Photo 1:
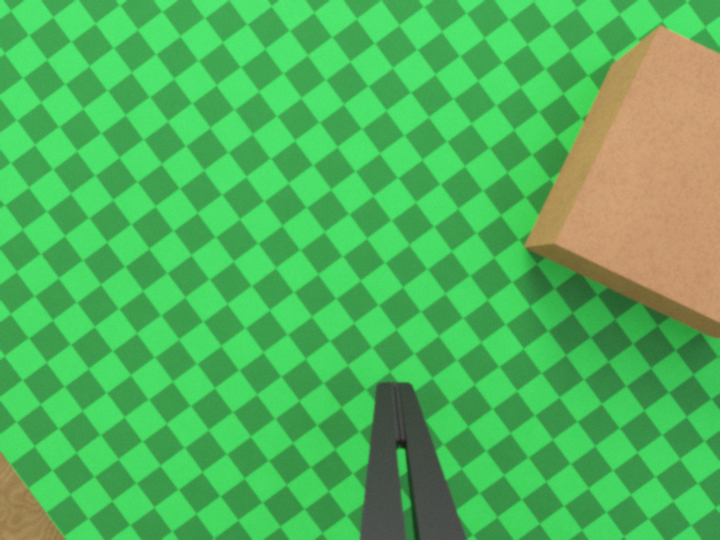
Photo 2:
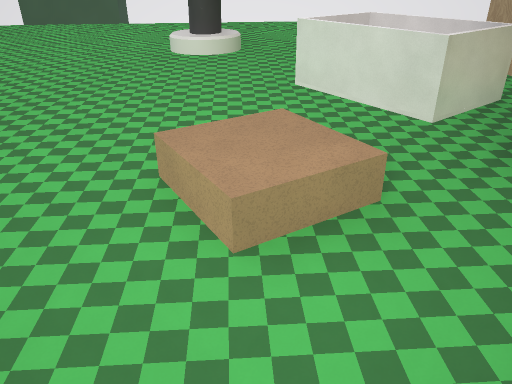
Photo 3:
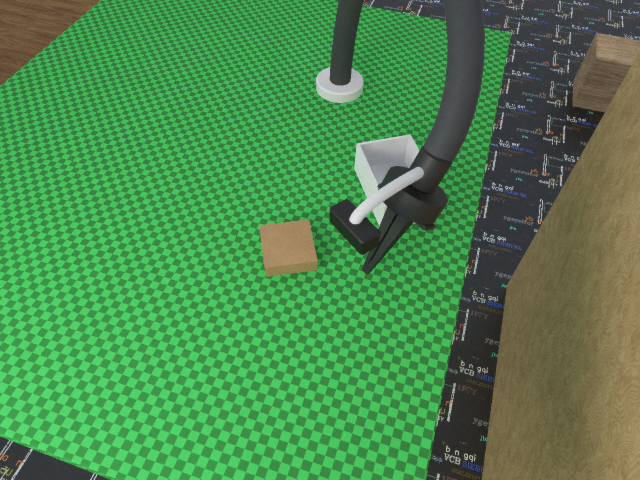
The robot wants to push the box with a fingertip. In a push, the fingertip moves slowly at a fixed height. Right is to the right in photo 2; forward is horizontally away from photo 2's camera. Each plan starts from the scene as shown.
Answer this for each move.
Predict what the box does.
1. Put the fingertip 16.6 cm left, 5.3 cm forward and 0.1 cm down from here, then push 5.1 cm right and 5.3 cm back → It slides along with almost no turn.
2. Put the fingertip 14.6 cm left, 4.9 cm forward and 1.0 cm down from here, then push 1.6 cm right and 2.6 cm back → It slides along with almost no turn.
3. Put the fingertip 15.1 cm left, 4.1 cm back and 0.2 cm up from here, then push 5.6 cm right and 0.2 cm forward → It slides, and turns counterclockwise by about 40° (seen from above).
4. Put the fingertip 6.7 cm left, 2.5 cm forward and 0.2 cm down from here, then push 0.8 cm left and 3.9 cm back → It slides, and turns clockwise by about 15° (seen from above).
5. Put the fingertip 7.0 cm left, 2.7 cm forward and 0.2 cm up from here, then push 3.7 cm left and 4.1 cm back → It slides, and turns clockwise by about 25° (seen from above).
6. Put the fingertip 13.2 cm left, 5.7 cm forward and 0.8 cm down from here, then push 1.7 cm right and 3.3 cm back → It slides, and turns clockwise by about 10° (seen from above).
